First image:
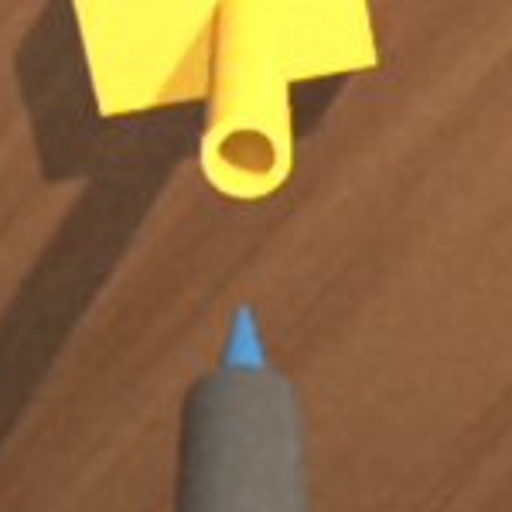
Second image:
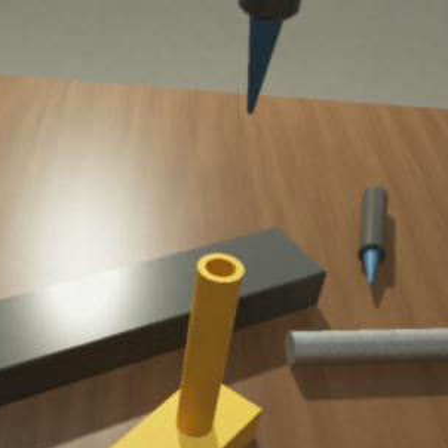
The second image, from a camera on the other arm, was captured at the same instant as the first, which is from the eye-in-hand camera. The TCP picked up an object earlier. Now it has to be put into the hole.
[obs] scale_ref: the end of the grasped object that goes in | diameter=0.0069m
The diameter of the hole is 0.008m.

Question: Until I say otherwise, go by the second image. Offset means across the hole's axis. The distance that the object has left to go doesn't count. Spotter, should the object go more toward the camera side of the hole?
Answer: No

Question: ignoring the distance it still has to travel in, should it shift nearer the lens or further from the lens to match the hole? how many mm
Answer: further from the lens, 1.2 mm

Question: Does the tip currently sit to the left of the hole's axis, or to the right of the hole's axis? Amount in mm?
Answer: 0.6 mm right

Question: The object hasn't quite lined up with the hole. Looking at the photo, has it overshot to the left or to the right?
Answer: It has overshot to the right.

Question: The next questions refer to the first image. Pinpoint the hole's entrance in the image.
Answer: (246, 155)

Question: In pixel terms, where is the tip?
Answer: (241, 312)

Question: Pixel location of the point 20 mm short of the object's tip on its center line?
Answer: (240, 410)

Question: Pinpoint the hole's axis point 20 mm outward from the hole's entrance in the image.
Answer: (246, 219)

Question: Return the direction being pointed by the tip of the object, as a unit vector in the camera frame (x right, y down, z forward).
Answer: [0.01, -0.30, 0.96]

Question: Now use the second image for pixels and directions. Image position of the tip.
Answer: (250, 112)

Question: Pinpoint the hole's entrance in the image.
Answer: (220, 267)

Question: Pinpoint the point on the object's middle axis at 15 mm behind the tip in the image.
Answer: (262, 39)

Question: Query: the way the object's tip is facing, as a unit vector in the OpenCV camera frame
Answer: [-0.07, 0.72, 0.69]

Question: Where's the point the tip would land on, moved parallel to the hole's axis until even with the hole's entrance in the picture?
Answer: (222, 270)

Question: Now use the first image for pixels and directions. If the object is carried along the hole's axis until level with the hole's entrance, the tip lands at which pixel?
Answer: (242, 164)
